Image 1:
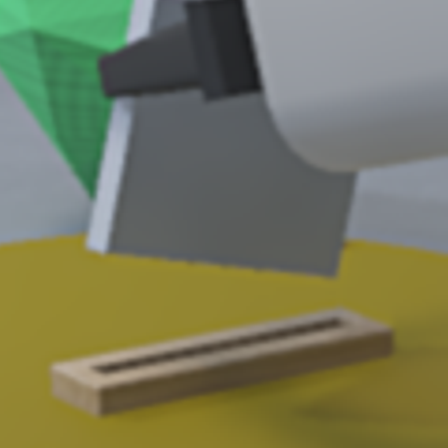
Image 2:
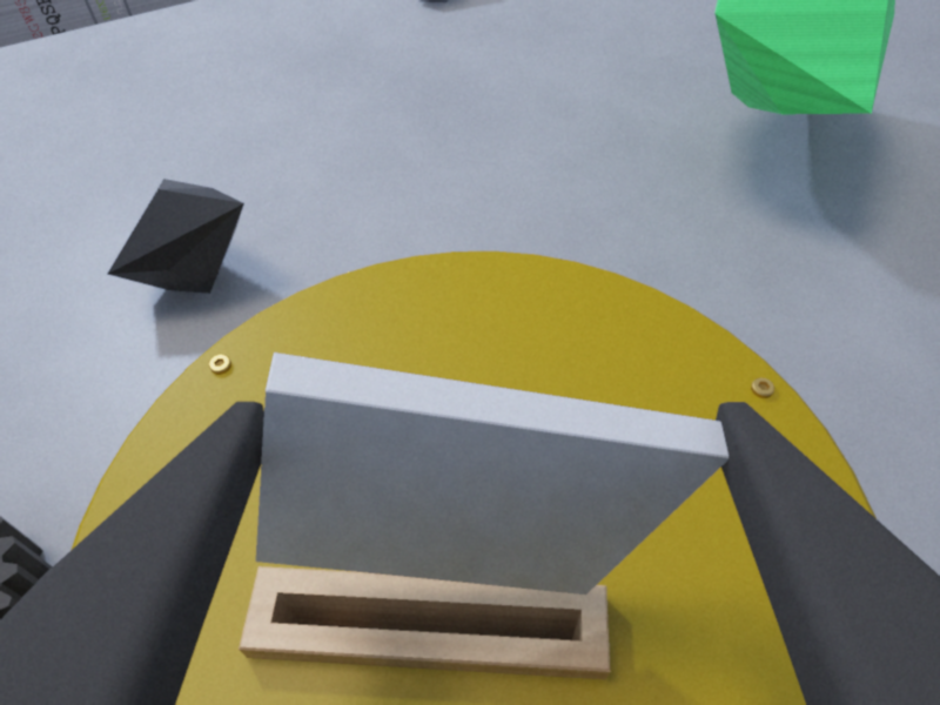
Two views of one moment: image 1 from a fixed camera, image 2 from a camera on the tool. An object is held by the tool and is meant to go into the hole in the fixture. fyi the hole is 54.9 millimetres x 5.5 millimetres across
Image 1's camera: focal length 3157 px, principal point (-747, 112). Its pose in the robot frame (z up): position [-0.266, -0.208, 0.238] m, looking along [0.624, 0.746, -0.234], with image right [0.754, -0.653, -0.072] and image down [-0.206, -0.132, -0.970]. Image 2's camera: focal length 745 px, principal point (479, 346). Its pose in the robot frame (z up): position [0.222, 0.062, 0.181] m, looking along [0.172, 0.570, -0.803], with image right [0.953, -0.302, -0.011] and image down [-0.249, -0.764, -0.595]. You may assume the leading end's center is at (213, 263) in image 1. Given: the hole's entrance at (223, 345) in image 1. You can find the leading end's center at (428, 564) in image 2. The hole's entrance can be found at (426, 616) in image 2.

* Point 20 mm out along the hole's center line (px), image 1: (223, 241)
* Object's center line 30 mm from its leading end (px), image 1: (245, 104)
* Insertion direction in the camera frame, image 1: [0.07, 0.97, 0.23]
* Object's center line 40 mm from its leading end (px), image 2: (493, 443)
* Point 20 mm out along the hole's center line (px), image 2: (417, 577)
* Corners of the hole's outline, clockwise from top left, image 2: (277, 592), (581, 609), (582, 641), (270, 623)
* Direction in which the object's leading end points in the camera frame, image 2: [-0.25, 0.60, 0.76]
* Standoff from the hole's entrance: 15 mm
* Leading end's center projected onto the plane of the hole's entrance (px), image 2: (433, 593)
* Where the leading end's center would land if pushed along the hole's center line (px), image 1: (213, 339)
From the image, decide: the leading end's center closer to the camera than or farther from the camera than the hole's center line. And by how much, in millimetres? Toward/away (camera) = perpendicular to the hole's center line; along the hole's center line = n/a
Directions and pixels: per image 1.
Farther, 4 mm
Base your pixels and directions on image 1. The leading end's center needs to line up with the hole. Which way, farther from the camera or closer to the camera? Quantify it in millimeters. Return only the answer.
Closer, 4 mm
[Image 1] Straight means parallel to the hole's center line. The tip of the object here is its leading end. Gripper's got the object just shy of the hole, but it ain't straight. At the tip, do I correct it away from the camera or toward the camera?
Away
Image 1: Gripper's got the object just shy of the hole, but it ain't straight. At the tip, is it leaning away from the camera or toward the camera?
Toward
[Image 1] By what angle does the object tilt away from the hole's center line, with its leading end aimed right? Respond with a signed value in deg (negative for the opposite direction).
-11
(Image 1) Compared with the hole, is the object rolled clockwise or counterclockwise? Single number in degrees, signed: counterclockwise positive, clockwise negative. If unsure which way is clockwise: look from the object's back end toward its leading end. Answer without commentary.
3
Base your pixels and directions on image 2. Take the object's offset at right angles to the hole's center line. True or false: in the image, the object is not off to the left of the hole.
True
